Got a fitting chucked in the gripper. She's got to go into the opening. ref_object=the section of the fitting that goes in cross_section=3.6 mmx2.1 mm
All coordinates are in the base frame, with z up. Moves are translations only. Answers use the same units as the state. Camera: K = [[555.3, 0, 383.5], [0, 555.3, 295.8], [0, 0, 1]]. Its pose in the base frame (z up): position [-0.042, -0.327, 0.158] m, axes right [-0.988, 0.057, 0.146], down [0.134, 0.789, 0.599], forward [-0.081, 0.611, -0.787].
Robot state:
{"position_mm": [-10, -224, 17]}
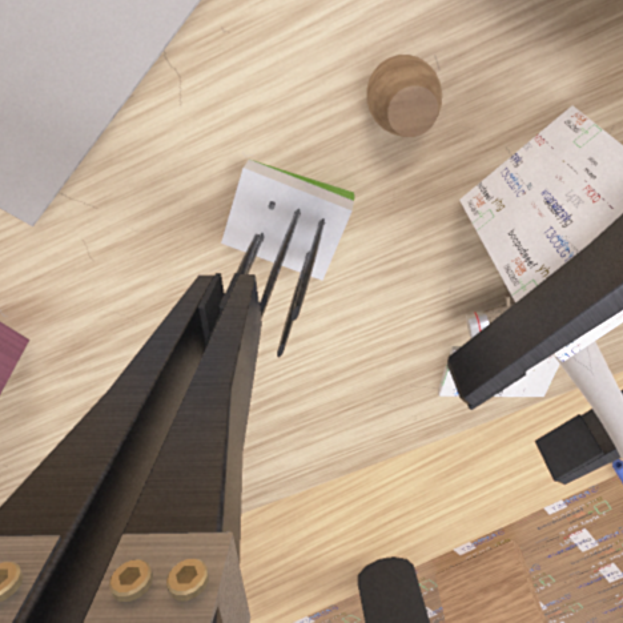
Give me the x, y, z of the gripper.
[-10, -224, 17]
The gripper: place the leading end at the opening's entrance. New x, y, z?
[-16, -225, -5]
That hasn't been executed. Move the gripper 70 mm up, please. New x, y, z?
[-10, -224, 87]
